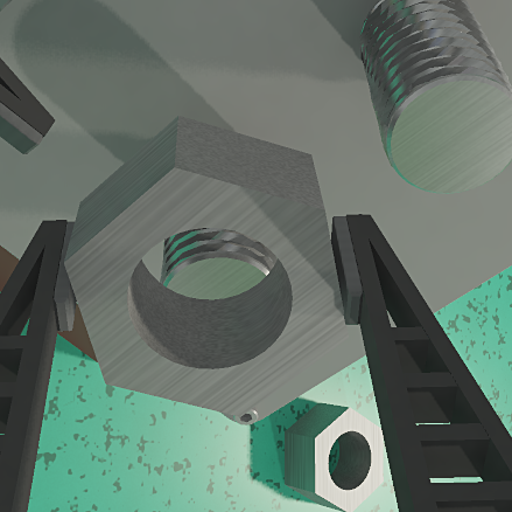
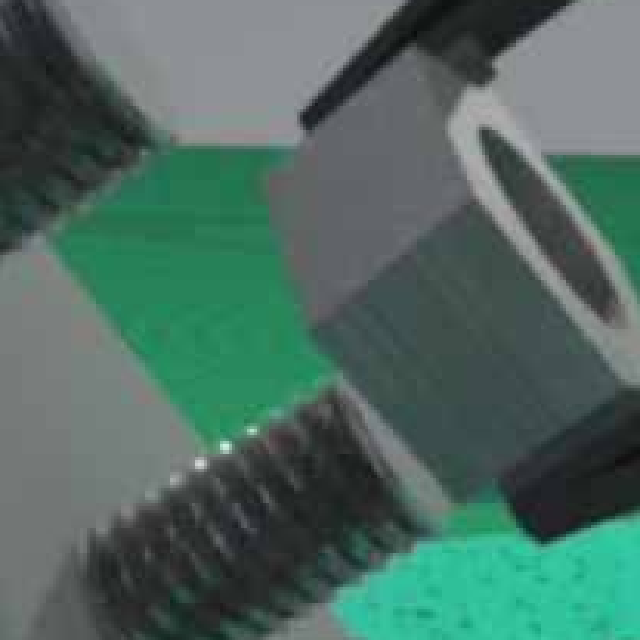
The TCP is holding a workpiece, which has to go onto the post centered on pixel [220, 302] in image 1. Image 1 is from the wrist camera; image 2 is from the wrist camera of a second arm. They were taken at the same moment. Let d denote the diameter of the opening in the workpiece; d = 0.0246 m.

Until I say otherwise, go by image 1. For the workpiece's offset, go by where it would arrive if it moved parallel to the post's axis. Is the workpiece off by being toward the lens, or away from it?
Toward the lens, 23 mm.
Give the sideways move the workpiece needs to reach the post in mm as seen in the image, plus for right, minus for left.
+2 mm
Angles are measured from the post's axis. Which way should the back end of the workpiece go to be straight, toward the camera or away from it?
Away from the camera, by 8.6°.
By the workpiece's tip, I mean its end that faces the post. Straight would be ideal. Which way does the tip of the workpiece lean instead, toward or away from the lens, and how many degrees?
Away from the lens, 8.6°
